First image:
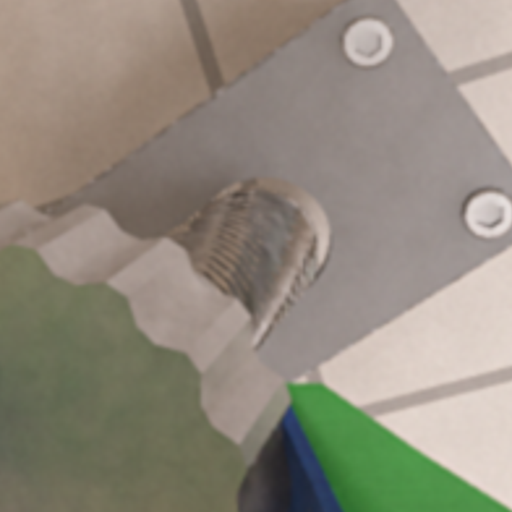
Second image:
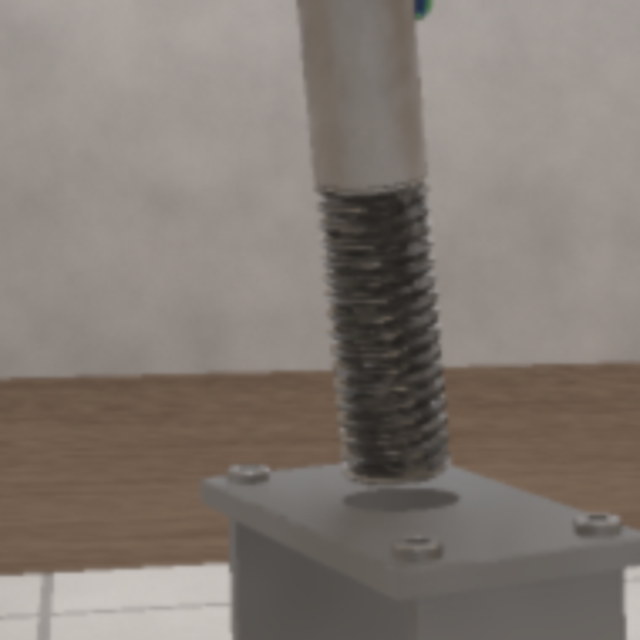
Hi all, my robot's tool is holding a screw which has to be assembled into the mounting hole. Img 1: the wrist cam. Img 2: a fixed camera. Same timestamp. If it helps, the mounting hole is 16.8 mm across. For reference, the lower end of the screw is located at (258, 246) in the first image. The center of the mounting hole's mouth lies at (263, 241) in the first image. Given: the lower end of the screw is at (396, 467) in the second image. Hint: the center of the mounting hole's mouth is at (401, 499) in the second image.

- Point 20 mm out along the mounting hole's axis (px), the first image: (260, 284)
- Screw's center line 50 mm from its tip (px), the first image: (137, 362)
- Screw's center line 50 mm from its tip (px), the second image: (366, 122)
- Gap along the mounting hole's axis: 5 mm
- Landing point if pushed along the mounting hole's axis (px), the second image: (397, 500)
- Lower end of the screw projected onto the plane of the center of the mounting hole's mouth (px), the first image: (258, 237)
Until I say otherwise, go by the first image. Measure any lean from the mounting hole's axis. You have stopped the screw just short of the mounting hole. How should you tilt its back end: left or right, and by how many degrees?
Right, 11°
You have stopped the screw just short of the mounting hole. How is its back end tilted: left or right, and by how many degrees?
Left, 11°
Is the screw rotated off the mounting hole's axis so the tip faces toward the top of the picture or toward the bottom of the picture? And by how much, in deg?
Down, 1 degree
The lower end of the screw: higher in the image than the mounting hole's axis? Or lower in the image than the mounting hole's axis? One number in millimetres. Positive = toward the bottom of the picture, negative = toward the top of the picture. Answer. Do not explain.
0
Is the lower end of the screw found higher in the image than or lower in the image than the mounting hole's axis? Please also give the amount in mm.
0 mm
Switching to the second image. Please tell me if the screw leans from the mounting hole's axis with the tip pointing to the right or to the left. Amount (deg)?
Right, 4 degrees
